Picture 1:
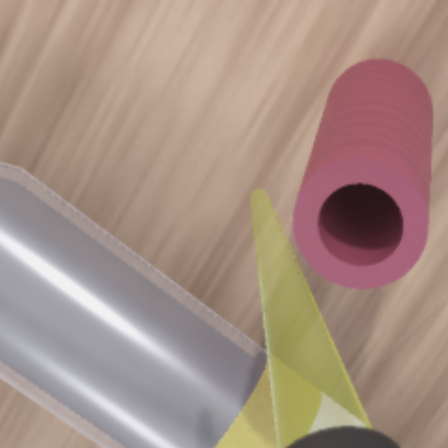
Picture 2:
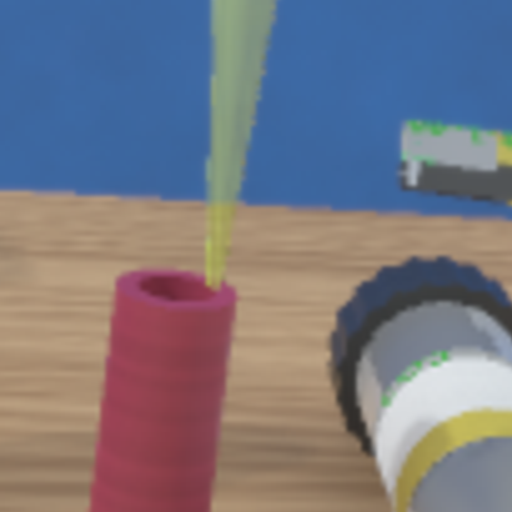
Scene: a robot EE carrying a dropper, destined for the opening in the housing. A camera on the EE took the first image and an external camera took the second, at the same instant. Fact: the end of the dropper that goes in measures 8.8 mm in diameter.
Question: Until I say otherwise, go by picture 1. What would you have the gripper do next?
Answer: Swing the dropper's back end 17.7° to the left and 9.3° nearer to the camera, pivoting on its tip. Shift the dropper 11.1 mm to the right and 1.3 mm further from the camera. Then guide it straight in.
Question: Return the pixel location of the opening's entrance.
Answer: (360, 225)
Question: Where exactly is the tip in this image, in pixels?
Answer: (258, 196)
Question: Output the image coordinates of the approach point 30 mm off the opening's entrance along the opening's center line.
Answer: (341, 338)
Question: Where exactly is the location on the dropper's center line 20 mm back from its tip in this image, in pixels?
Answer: (289, 309)
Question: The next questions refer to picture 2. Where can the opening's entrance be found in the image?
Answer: (176, 288)
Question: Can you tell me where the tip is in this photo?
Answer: (213, 287)
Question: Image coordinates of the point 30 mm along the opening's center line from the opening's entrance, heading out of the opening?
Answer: (206, 45)
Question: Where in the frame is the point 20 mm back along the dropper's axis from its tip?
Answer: (232, 115)
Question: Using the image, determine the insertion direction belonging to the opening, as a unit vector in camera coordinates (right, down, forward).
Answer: [-0.12, 0.97, 0.19]
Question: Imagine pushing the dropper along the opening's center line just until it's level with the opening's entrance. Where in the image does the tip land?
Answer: (208, 321)
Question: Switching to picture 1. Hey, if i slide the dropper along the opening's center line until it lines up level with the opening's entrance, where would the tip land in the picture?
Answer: (263, 183)
